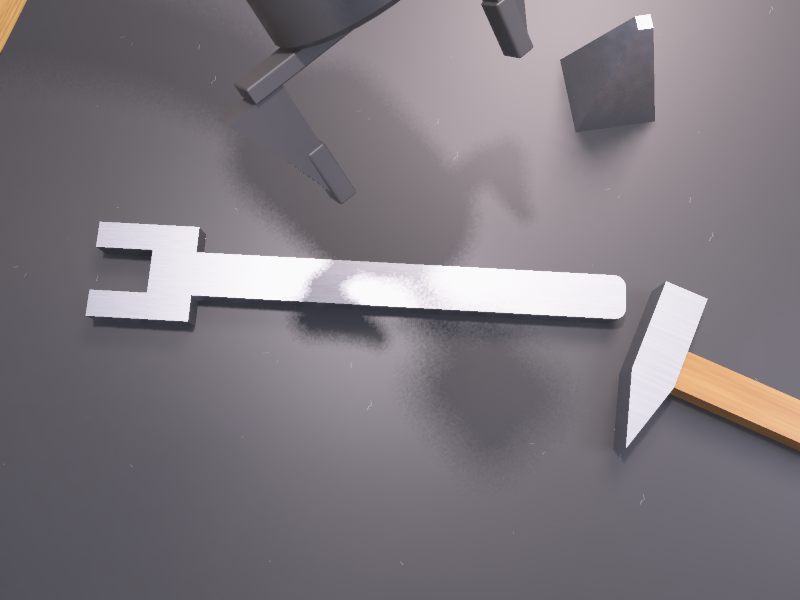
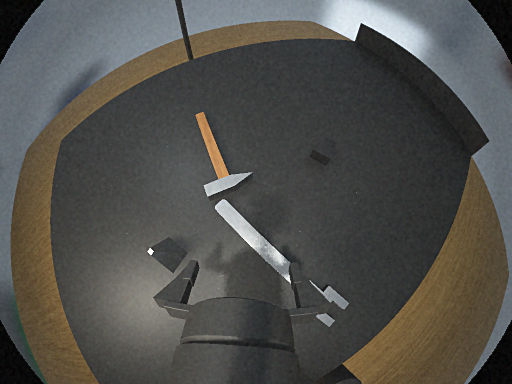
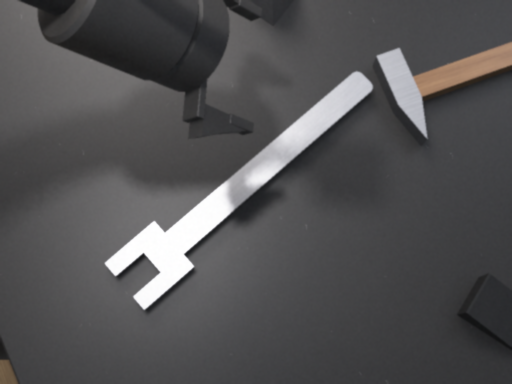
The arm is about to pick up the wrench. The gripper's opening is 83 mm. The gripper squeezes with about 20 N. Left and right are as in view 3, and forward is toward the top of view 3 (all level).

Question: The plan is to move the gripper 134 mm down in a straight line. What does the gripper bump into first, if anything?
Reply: The wrench
